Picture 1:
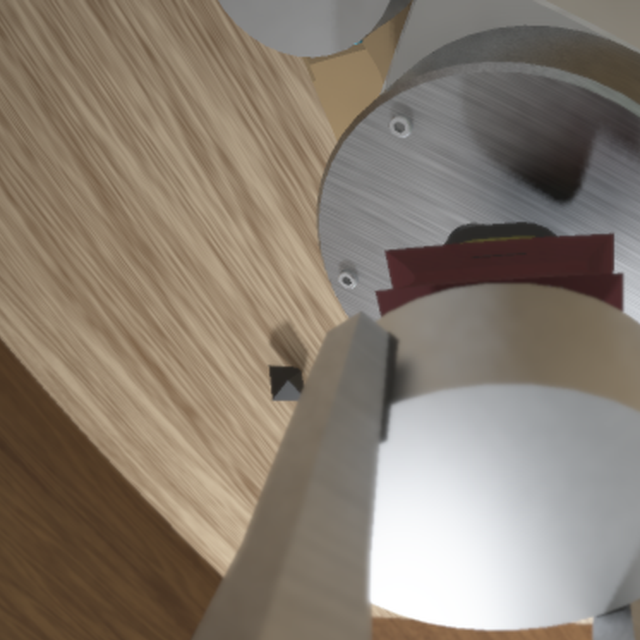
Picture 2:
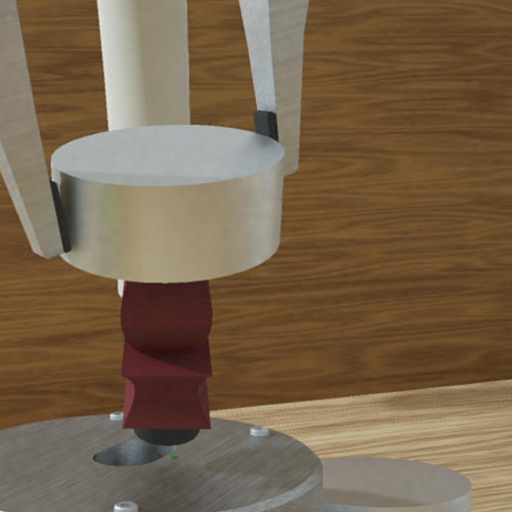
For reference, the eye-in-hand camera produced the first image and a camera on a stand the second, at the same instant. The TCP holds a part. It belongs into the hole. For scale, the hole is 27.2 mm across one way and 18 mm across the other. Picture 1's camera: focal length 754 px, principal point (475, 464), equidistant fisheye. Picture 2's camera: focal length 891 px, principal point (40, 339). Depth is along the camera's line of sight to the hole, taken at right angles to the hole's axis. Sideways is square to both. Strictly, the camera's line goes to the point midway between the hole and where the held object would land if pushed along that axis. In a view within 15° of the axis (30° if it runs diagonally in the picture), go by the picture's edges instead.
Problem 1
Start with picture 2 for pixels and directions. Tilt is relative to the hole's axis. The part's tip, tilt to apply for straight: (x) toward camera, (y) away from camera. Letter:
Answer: x
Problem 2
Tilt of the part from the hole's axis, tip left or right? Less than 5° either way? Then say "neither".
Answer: neither
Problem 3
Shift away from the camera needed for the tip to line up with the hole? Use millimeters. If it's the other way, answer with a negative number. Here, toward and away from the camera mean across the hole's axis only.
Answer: 4.7
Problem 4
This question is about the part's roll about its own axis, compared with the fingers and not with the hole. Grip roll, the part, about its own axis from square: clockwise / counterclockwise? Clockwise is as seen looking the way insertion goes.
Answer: Clockwise
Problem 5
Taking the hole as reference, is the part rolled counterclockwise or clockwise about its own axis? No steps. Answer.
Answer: Counterclockwise
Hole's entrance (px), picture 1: (499, 266)
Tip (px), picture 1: (502, 258)
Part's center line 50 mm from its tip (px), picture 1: (504, 422)
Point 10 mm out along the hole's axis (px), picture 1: (486, 291)
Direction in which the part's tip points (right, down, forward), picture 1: [0.02, -0.73, 0.69]
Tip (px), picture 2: (166, 420)
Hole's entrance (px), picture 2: (134, 452)
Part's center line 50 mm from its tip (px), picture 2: (165, 240)
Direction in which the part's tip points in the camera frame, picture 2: [0.06, 0.90, 0.42]
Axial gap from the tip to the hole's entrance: 9.9 mm
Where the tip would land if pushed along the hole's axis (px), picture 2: (167, 456)
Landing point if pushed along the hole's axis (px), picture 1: (515, 234)
